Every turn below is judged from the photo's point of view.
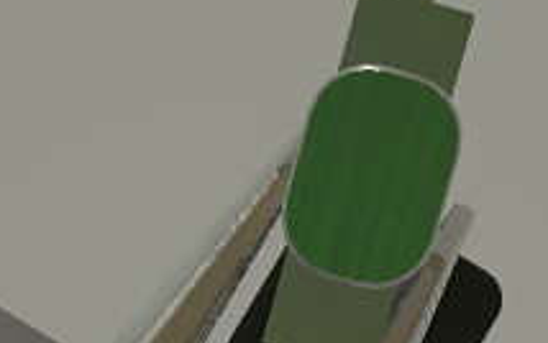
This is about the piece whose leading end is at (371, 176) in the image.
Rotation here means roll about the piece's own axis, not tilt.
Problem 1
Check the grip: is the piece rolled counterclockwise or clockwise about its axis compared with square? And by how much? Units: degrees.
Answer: counterclockwise, 16°
